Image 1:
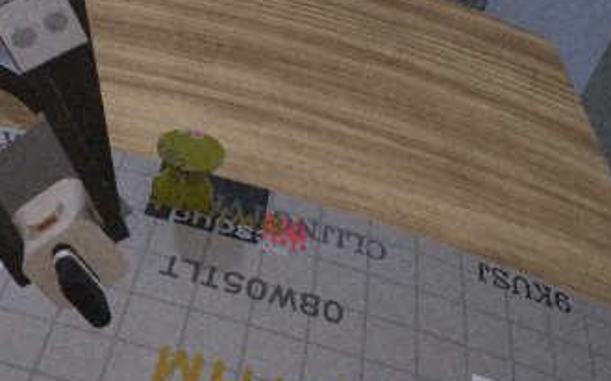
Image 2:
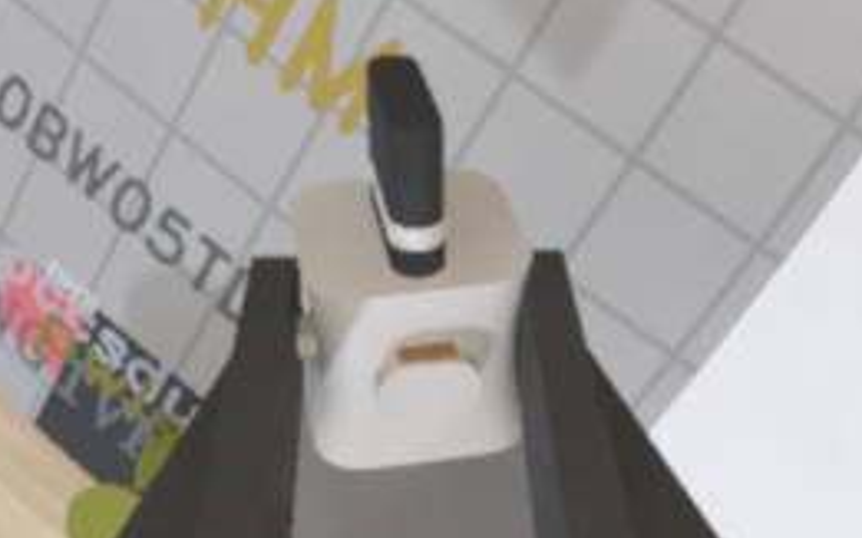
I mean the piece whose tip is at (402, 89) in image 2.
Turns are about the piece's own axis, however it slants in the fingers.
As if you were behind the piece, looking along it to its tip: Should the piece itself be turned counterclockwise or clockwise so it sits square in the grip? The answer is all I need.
counterclockwise

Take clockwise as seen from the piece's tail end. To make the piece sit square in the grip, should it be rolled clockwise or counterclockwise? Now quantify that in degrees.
counterclockwise, 9°
